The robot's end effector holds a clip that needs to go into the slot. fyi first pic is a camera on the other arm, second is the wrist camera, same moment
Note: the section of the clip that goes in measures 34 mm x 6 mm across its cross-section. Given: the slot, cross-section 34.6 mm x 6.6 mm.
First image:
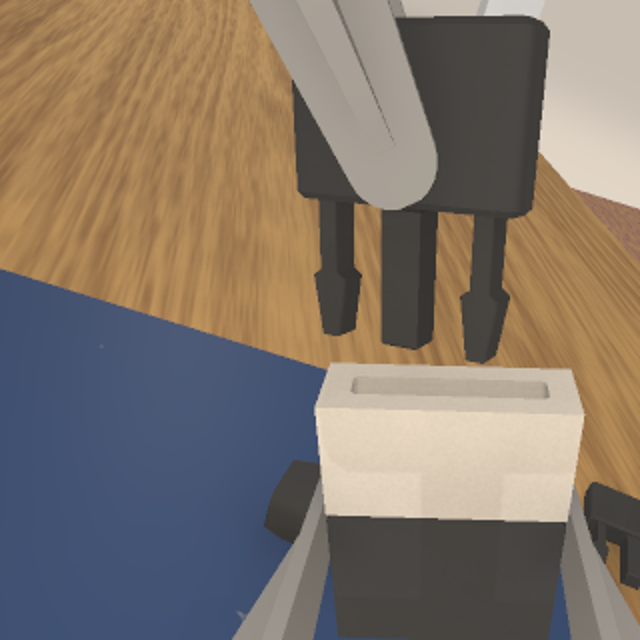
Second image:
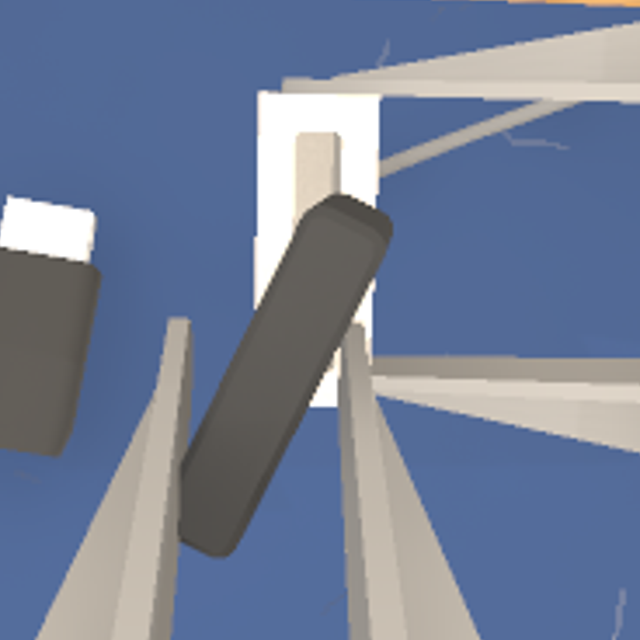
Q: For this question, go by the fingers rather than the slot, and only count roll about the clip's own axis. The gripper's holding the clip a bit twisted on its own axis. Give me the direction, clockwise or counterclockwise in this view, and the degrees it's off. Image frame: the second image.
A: Clockwise, 25°

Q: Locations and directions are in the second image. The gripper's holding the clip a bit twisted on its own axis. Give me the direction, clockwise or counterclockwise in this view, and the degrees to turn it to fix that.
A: Counterclockwise, 25°

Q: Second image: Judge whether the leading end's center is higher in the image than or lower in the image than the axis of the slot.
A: lower

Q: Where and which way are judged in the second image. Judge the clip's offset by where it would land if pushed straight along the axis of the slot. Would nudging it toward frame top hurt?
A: No

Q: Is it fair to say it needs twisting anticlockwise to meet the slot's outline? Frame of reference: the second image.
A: Yes

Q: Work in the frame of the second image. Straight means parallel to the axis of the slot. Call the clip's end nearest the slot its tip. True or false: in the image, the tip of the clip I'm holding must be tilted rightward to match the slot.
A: False

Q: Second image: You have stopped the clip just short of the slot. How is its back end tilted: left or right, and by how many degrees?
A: Left, 8°

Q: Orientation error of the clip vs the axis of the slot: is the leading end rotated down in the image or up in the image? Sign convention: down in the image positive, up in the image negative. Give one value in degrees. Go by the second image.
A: 1

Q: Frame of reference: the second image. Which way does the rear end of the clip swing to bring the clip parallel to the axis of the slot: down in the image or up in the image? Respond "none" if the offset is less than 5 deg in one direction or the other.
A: none
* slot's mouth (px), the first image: [450, 387]
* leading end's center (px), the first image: [407, 343]
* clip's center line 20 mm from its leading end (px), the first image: [409, 218]
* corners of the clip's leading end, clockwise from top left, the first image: [321, 333], [340, 325], [497, 354], [483, 364]
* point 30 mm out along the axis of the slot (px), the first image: [455, 209]
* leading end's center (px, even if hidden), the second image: [313, 316]
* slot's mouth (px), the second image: [315, 254]
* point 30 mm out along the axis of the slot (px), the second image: [324, 288]
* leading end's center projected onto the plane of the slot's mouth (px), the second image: [311, 305]
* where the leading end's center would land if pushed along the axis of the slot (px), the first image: [407, 385]
